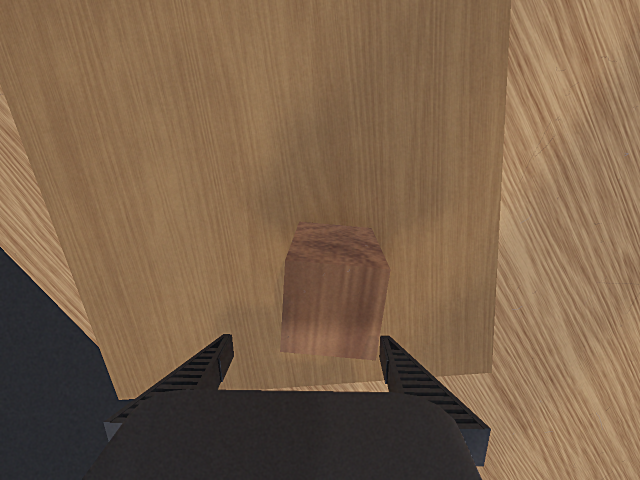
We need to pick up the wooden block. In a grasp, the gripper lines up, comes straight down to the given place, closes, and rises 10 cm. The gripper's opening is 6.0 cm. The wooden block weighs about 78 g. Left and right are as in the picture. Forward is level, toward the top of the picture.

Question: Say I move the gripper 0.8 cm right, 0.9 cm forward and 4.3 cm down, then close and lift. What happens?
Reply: It's held firmly, and lifts cleanly.

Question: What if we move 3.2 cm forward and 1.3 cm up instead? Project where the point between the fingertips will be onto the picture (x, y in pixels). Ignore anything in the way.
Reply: (301, 289)
